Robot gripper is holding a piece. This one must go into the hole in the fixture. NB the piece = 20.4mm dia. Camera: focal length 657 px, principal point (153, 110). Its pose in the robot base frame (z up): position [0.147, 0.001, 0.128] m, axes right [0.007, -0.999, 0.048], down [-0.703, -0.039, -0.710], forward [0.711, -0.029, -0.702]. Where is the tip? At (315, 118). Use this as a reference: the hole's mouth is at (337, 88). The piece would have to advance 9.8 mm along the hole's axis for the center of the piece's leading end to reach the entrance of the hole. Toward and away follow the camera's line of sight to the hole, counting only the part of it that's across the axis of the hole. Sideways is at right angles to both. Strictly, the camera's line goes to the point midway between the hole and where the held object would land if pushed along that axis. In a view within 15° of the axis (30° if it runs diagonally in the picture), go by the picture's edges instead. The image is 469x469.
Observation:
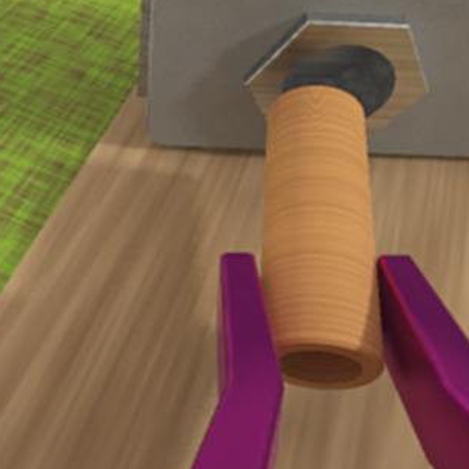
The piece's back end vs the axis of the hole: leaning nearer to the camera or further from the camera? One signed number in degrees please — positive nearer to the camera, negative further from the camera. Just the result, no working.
-1

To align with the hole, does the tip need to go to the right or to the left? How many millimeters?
6.3 mm right

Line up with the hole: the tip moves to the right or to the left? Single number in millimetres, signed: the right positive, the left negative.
6.3

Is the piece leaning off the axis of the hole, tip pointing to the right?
Yes

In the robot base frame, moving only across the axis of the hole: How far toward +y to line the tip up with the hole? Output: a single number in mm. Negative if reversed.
-6.8

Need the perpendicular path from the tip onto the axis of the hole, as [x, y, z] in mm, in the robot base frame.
[0.0, -6.8, 0.3]

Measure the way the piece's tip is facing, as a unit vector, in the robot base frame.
[0.99, -0.14, 0.07]

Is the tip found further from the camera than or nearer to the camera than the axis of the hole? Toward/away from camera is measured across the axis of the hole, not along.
Nearer

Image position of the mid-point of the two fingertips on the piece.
(311, 290)

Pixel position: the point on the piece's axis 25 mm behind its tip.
(316, 215)

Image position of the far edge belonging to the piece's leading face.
(323, 147)

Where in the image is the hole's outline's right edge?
(395, 74)

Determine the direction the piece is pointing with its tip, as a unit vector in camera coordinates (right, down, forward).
[0.15, -0.74, 0.66]

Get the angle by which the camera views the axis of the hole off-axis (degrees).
45

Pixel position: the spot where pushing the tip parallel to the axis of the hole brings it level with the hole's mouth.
(308, 88)

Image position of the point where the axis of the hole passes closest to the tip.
(346, 119)
